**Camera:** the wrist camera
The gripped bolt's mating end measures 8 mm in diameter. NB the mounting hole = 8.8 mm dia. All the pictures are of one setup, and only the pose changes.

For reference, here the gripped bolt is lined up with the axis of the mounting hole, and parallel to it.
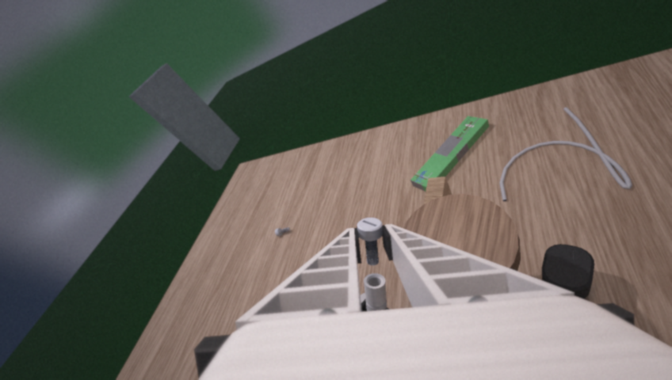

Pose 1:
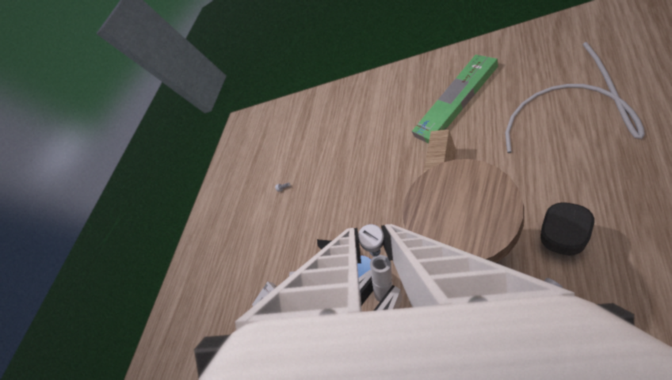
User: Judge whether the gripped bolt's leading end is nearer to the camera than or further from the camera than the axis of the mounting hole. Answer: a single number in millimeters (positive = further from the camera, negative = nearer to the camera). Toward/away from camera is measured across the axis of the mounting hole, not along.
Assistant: +4
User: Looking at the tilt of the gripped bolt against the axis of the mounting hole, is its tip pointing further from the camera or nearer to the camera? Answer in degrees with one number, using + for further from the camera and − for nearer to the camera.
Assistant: +22
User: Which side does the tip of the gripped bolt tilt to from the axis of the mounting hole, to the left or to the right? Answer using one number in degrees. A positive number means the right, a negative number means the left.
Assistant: +3
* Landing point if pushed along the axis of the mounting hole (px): x=376, y=259
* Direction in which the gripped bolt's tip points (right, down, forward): [0.21, 0.49, 0.84]

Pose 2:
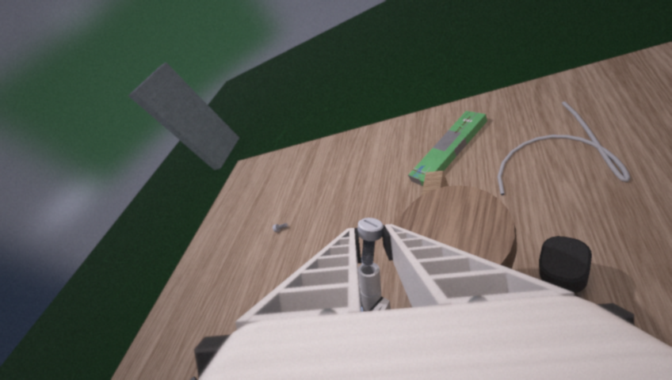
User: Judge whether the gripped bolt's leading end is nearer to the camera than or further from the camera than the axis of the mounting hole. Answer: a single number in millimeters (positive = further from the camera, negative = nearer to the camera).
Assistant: -2
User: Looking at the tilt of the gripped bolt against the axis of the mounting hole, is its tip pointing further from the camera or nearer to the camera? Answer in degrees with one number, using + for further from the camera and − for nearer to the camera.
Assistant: 0
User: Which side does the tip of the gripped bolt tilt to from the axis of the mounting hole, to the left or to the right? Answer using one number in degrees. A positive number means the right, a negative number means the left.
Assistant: -9
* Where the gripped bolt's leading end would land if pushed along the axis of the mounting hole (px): x=368, y=270
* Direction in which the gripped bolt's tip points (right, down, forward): [-0.03, 0.91, 0.41]

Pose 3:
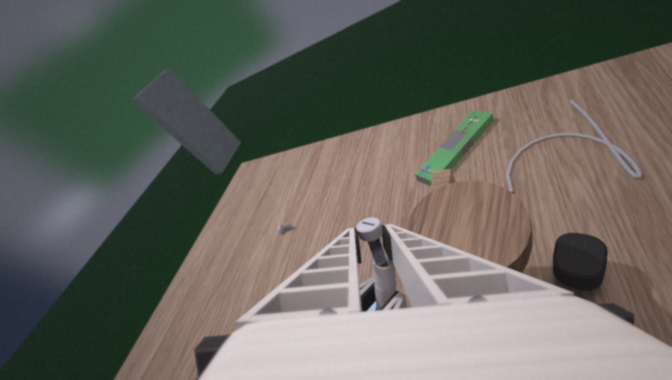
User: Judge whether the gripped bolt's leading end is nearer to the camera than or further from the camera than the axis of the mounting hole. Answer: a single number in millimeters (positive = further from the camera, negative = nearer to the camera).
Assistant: 0
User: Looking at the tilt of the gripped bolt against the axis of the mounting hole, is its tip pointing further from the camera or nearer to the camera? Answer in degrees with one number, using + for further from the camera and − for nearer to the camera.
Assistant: +2
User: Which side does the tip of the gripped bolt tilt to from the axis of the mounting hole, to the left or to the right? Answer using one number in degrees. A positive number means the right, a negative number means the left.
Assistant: +12
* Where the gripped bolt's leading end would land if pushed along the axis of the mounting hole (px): x=380, y=262
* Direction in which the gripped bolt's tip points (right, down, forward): [0.32, 0.87, 0.37]

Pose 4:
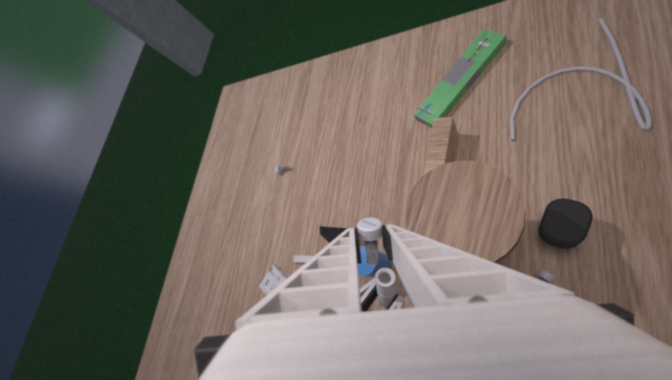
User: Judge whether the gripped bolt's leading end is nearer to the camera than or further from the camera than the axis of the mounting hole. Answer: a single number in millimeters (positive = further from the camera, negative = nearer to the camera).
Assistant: -2
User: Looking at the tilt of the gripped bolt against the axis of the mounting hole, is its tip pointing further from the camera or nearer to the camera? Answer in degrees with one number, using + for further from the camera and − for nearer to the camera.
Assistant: -21
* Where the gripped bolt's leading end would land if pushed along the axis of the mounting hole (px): x=375, y=280
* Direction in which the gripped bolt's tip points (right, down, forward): [0.12, 0.91, 0.41]

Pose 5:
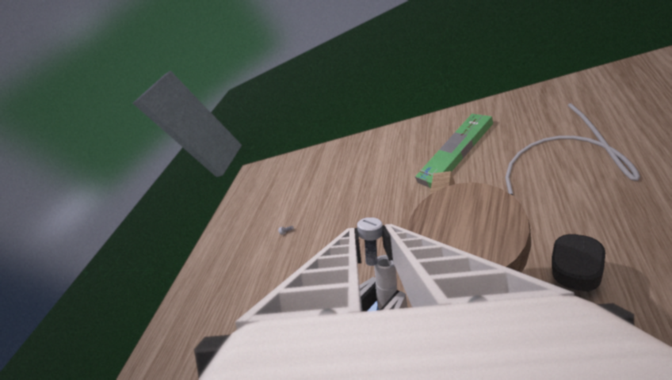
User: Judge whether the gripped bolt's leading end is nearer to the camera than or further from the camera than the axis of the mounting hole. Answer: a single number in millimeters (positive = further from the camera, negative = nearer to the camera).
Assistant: -4
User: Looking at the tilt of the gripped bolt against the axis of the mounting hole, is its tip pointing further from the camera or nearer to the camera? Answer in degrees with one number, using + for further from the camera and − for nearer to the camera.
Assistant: 0
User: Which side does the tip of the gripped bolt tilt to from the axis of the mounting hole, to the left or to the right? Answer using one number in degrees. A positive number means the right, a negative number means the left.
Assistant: -2
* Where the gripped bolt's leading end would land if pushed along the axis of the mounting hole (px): x=371, y=266
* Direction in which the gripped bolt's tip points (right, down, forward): [0.08, 0.92, 0.38]

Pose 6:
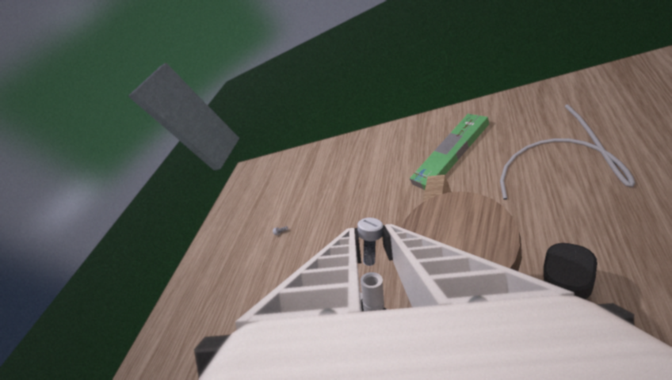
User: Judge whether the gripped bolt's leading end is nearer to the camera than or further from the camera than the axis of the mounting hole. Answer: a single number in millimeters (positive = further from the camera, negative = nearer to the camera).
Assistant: +4
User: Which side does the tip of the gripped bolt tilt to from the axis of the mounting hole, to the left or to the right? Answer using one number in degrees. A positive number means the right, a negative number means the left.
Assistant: -6
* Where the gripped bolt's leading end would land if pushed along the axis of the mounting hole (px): x=370, y=275
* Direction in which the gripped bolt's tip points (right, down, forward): [0.02, 0.91, 0.41]

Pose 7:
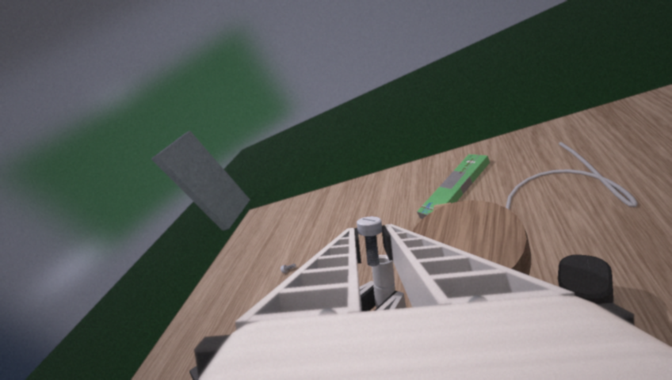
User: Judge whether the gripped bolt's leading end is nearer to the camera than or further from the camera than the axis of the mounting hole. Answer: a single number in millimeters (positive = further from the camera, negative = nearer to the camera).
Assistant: -10
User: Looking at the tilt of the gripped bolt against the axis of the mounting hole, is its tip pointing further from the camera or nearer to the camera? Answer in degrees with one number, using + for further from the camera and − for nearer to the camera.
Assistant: 0
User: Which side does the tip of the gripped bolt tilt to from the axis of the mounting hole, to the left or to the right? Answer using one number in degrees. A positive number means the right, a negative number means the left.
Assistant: 0
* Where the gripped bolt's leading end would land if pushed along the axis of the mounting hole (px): x=373, y=266
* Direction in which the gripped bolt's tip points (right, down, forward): [0.12, 0.98, 0.18]
